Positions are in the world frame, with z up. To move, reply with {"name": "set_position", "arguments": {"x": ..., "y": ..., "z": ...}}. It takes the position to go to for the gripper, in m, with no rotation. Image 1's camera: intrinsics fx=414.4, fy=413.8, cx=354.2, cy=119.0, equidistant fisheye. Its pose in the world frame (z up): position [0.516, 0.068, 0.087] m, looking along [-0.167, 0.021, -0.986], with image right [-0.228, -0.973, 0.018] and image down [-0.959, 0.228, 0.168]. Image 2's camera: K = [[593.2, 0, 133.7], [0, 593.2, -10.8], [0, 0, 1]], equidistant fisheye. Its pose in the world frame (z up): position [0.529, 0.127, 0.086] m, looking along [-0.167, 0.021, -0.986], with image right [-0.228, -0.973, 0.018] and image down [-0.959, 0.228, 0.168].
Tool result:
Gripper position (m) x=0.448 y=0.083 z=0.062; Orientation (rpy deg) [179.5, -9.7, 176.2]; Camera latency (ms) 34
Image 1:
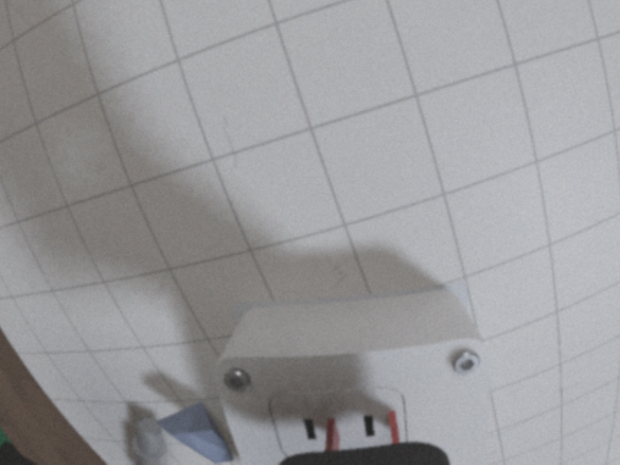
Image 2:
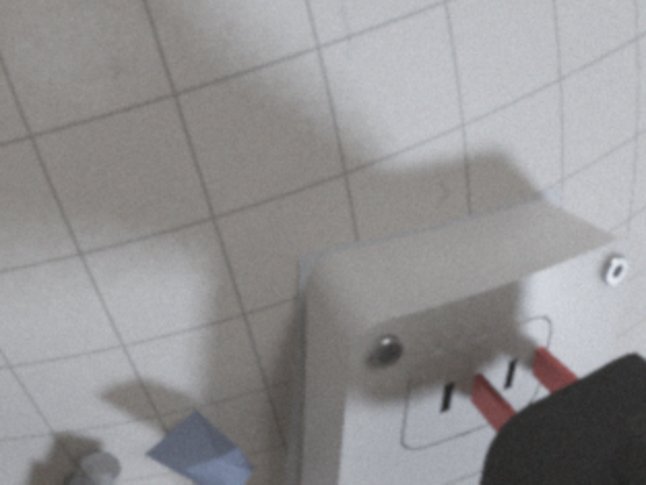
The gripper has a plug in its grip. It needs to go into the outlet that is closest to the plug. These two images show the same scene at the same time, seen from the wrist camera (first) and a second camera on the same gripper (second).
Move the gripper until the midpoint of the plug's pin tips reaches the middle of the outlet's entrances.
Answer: {"name": "set_position", "arguments": {"x": 0.448, "y": 0.088, "z": 0.062}}
